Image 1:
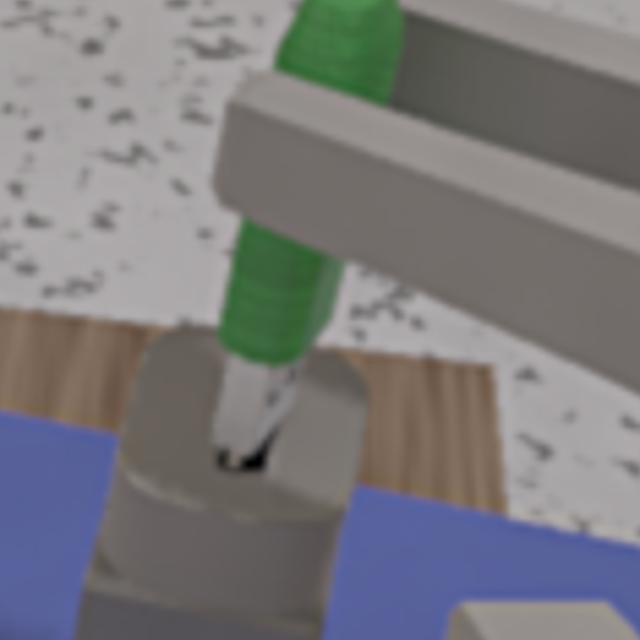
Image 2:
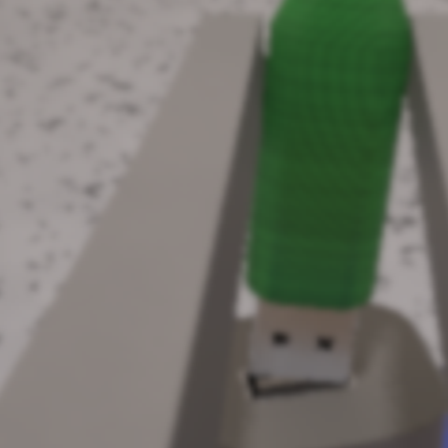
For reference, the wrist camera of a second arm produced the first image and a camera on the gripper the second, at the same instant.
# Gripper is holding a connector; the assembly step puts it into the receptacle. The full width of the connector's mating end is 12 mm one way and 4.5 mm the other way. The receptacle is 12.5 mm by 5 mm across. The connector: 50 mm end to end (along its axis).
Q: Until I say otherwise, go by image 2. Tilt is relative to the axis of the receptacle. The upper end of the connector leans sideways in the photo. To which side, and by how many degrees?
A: Right, 4°
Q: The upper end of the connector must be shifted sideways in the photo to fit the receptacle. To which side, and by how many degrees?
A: Left, 4°
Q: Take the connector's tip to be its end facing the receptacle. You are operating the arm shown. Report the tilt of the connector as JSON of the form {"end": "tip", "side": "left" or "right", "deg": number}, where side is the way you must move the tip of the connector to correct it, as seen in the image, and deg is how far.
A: {"end": "tip", "side": "right", "deg": 4}
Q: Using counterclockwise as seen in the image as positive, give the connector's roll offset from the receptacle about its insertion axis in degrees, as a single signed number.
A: -16
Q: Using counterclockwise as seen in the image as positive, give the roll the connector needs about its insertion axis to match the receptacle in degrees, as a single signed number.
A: 16
